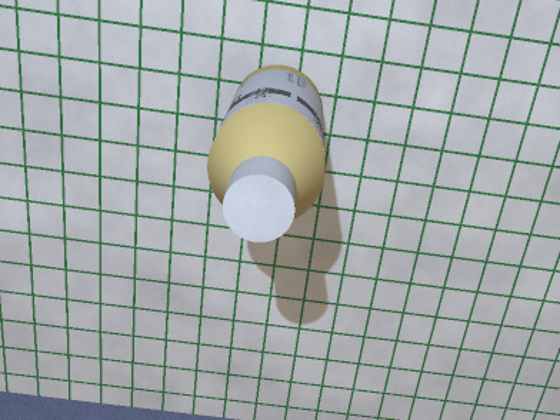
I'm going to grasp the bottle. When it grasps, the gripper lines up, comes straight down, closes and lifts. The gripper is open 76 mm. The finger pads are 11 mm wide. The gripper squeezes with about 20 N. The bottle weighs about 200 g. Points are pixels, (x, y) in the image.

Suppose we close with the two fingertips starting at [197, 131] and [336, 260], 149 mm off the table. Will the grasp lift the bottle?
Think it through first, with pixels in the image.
Way in: clear.
The fingers overlap it by 8 mm from their tips.
Width at the pads: 27 mm
Once gripped, the pads press on it head-on.
Weight: about 200 g
Center of mass: [271, 143], 4 mm horizontally from the middle of where it's gripped
The pads can hold that.
Answer: Yes.
